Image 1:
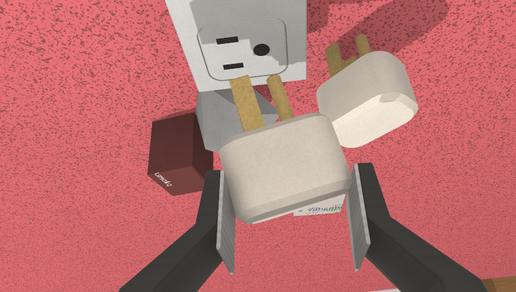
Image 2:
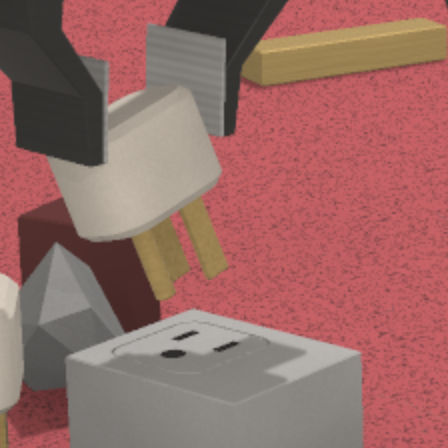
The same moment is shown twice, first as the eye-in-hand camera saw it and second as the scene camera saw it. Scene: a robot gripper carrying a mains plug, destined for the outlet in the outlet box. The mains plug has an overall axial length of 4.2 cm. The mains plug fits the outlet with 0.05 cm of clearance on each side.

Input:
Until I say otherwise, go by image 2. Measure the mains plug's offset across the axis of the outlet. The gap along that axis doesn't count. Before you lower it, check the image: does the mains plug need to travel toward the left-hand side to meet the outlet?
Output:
No
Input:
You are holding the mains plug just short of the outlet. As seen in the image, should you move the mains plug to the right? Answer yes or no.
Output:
Yes
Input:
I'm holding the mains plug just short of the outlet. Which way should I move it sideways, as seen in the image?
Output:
Right.
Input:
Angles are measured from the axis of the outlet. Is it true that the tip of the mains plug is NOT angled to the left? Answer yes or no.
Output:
yes
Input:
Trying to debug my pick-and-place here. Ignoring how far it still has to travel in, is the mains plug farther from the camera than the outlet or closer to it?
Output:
Closer
